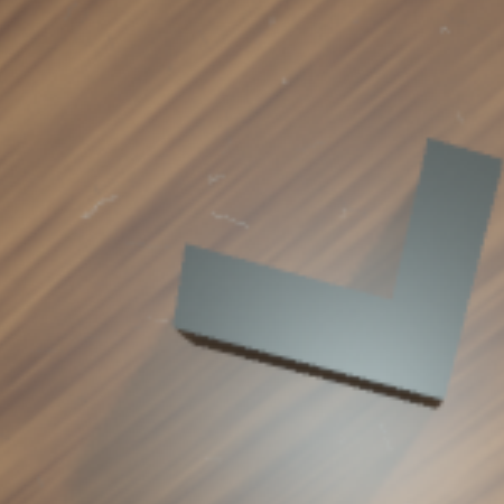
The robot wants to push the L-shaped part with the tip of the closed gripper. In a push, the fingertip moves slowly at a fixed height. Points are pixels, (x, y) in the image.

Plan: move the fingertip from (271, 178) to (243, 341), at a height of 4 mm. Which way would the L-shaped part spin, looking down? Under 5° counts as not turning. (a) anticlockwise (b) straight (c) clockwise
a
